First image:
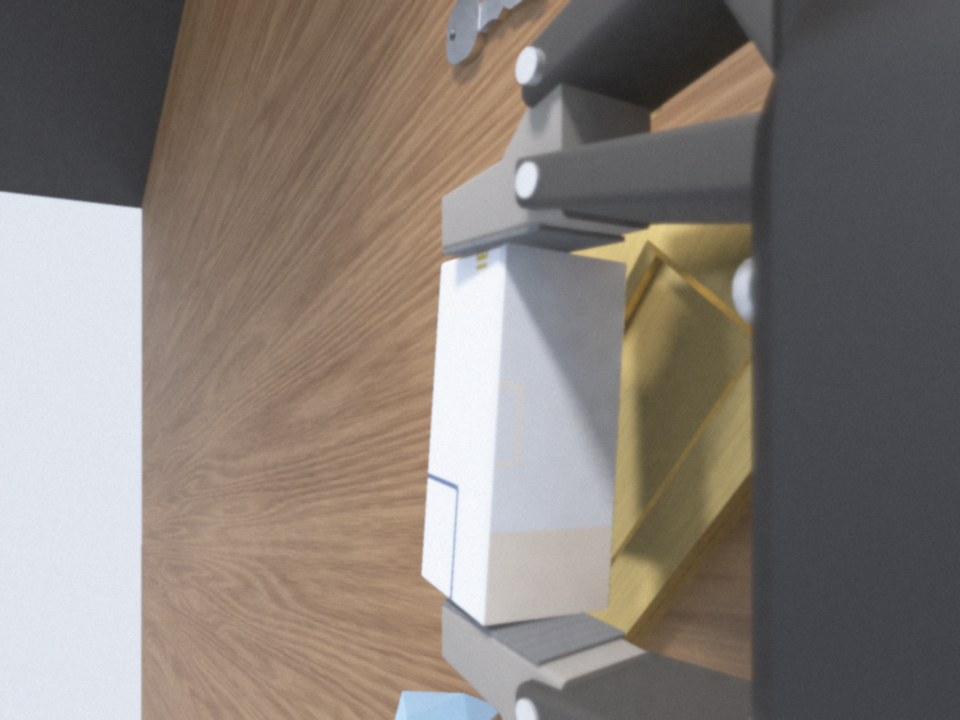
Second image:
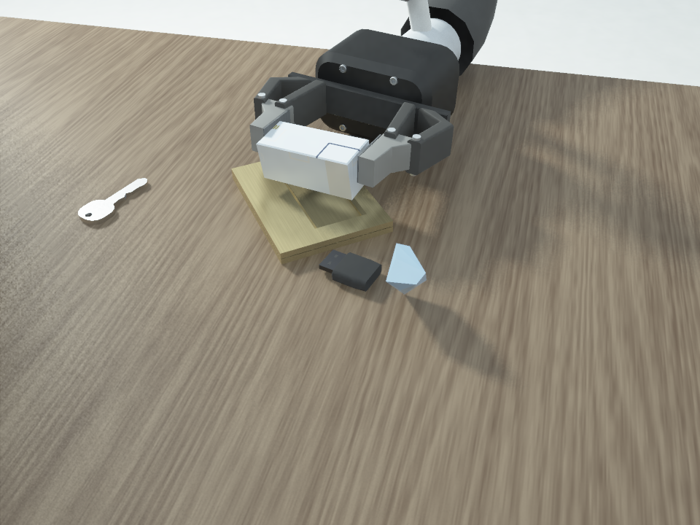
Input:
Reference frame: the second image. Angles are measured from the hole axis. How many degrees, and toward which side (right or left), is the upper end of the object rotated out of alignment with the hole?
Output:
5° to the left
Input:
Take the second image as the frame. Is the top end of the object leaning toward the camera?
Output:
Yes
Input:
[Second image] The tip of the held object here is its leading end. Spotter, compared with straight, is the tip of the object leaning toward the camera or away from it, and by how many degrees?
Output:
Away from the camera, 3°
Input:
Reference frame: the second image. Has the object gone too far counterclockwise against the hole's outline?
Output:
Yes
